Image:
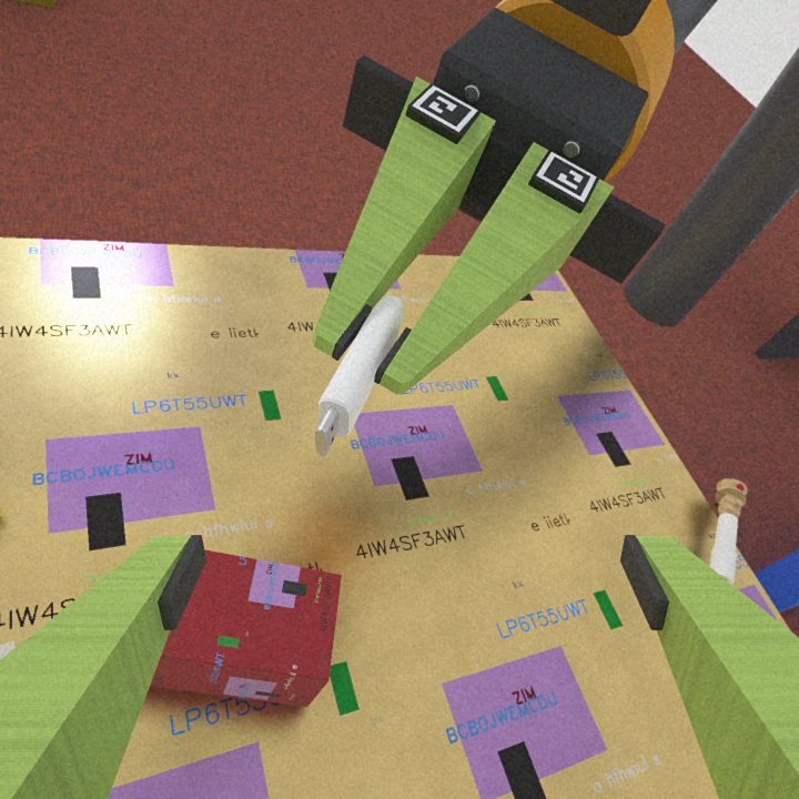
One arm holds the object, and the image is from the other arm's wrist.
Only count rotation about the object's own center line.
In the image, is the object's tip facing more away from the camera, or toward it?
toward

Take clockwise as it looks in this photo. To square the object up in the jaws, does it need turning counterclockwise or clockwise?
clockwise

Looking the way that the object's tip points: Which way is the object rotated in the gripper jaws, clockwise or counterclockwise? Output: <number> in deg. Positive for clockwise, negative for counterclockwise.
13.7

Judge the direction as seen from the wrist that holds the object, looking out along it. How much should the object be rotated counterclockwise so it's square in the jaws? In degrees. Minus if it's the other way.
13.7

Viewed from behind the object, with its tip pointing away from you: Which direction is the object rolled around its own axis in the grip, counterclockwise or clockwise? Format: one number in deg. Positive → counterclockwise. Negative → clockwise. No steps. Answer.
-13.7
